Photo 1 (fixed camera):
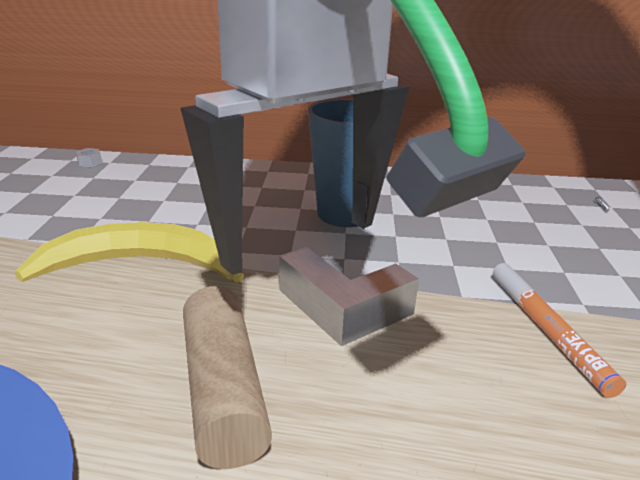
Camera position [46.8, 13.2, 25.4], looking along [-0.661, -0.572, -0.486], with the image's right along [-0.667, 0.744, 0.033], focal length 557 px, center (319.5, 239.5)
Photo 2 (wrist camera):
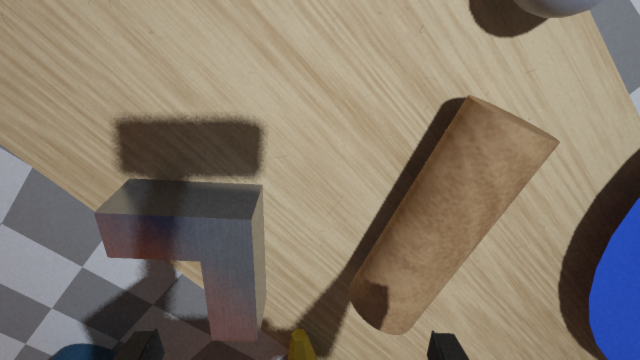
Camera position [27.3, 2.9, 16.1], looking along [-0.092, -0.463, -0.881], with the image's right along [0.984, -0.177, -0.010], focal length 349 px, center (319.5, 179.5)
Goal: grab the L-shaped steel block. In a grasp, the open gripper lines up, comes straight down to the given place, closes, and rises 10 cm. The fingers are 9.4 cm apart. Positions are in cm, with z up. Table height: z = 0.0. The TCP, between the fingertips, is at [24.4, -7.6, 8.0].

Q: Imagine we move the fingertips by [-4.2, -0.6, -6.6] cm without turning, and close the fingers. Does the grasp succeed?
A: Yes
